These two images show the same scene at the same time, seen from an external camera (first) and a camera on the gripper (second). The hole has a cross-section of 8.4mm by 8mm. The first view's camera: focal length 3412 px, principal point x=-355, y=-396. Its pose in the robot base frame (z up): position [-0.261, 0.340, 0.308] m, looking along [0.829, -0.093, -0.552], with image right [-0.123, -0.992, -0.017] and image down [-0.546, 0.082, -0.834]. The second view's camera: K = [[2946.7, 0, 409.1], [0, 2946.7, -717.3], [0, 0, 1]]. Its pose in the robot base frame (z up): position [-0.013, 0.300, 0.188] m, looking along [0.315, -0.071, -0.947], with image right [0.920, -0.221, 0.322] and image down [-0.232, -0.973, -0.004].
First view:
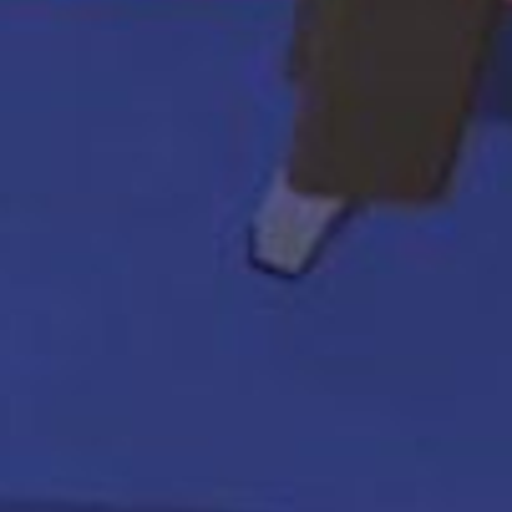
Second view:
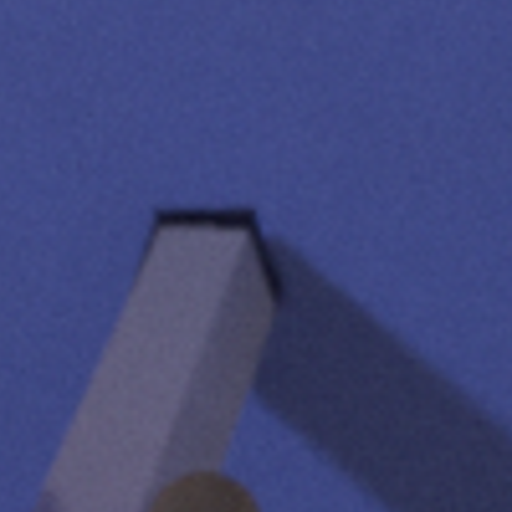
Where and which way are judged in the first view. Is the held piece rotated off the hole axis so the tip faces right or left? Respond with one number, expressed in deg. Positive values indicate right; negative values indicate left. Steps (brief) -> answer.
Tip at x=284, y=240
10 mm back along its center line: x=302, y=208
If it were straight, that would be at x=293, y=199
The difference has a component of 10.3 px right
At about 9.12 px/mm, that's 10.3 / 9.12 = 1.1 mm
Its rear end leans asin(1.1 / 10) = 6° that way, so its tip points left
=> -6
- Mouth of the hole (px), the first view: x=283, y=246
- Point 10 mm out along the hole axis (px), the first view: x=292, y=205
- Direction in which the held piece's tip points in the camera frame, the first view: [-0.04, 0.52, 0.85]
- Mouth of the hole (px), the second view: x=208, y=276
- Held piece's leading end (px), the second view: x=205, y=286
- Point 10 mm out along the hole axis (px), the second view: x=195, y=341
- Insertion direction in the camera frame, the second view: [0.00, 0.00, 1.00]
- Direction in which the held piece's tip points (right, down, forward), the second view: [0.10, -0.09, 0.99]
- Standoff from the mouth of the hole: 1.5 mm
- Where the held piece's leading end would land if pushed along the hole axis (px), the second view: x=206, y=276
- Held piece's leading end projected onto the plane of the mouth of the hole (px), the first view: x=283, y=246
